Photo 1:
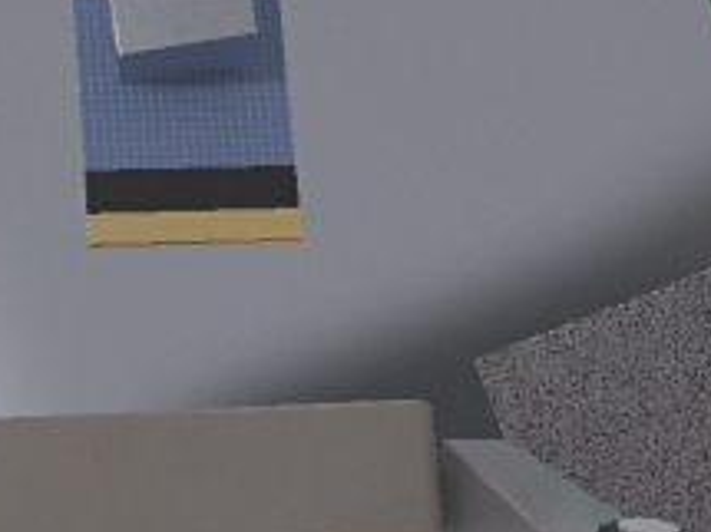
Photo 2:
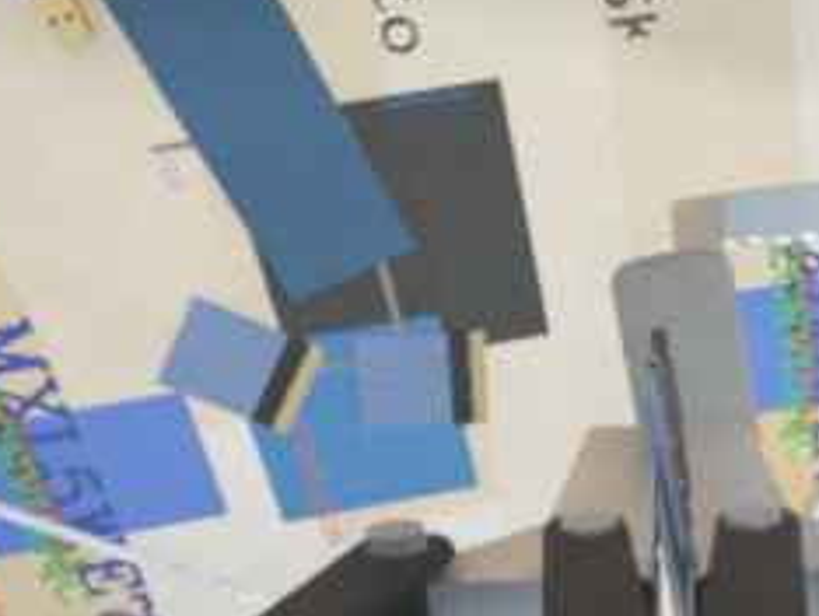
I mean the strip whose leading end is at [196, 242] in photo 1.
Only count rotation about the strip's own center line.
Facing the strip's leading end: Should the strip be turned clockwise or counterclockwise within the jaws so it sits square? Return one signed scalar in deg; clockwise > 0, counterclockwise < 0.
-8.3
